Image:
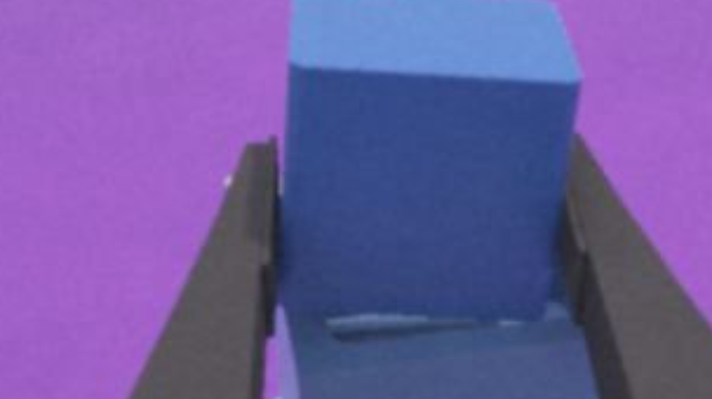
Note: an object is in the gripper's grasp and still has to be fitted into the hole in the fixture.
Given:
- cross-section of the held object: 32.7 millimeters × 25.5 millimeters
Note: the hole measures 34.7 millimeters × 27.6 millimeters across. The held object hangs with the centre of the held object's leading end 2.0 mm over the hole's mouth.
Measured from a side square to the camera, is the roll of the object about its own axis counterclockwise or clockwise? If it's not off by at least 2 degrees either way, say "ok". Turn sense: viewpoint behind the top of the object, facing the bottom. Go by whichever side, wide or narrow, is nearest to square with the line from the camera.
counterclockwise
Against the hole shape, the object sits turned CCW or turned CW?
CW
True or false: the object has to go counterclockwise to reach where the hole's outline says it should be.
True.
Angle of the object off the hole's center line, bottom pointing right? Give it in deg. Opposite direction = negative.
-6
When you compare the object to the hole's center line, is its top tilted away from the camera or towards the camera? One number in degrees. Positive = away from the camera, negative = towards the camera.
0
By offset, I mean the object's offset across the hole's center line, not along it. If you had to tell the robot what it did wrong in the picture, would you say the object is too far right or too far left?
I'd say it's too far left.
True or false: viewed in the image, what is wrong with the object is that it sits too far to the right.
False
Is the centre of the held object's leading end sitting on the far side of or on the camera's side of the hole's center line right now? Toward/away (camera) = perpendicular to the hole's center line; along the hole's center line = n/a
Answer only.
camera's side
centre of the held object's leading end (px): (407, 261)
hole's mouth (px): (451, 269)
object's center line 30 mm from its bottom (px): (429, 44)
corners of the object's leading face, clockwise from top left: (282, 206), (522, 218), (547, 323), (275, 311)
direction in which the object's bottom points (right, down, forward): [-0.08, 0.87, 0.48]
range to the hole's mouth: 18.1 cm
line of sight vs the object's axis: 59 degrees
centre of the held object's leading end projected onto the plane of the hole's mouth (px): (407, 274)
